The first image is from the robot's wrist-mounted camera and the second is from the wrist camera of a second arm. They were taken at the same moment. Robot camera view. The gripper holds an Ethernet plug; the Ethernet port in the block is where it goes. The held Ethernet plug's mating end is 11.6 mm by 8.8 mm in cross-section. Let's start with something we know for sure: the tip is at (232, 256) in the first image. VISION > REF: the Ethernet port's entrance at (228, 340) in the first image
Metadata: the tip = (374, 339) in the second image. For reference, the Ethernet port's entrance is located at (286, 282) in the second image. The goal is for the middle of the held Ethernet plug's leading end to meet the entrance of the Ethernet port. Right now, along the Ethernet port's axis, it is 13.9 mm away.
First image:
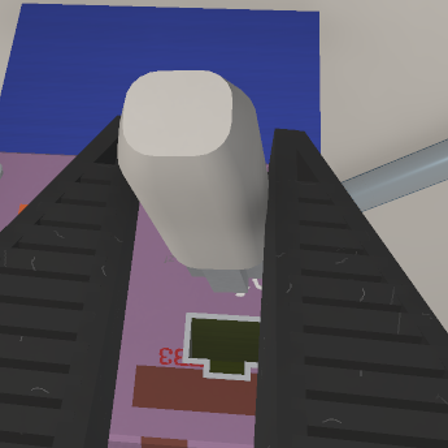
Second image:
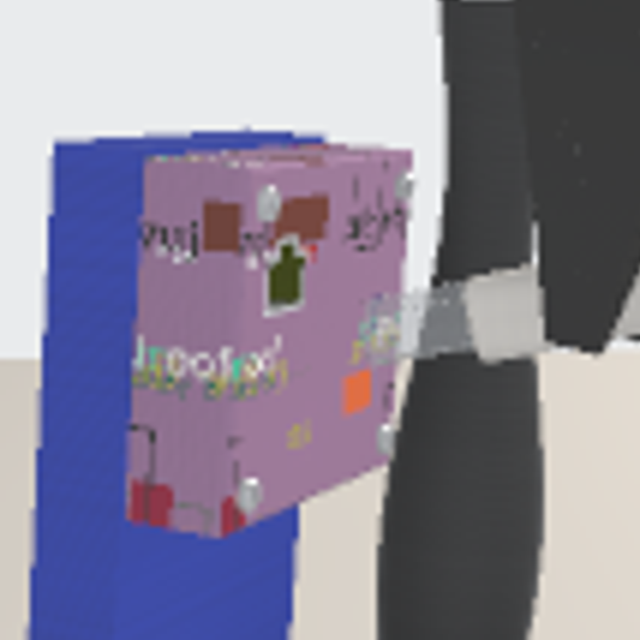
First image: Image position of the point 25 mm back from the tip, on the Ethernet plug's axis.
(212, 203)
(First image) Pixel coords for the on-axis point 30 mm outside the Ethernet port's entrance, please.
(234, 235)
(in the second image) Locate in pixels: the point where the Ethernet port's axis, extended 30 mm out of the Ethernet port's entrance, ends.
(489, 305)
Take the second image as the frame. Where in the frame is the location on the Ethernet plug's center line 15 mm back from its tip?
(479, 319)
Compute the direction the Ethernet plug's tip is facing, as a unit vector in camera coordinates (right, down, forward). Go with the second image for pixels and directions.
[-0.88, 0.19, 0.44]
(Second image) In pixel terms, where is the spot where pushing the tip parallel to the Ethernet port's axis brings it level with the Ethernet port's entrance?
(283, 328)
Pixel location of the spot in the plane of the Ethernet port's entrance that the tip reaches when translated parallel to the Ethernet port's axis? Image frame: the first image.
(230, 302)
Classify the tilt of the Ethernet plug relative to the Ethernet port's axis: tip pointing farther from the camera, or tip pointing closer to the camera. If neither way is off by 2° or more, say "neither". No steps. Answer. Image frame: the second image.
closer
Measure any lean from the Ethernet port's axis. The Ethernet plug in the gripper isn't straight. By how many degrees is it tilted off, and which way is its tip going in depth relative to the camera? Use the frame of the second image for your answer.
4°, tip toward the camera
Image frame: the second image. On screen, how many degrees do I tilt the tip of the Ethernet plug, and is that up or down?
18°, up
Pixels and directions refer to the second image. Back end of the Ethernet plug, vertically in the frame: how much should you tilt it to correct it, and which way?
18°, down
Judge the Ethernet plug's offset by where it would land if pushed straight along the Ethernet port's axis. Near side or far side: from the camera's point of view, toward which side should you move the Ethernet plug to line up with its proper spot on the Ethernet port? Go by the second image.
Near side
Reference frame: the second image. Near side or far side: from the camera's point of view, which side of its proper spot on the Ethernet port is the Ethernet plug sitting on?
Far side
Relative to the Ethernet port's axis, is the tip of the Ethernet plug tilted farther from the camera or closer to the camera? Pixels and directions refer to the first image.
farther
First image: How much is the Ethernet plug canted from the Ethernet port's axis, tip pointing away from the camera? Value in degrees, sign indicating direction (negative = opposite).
17
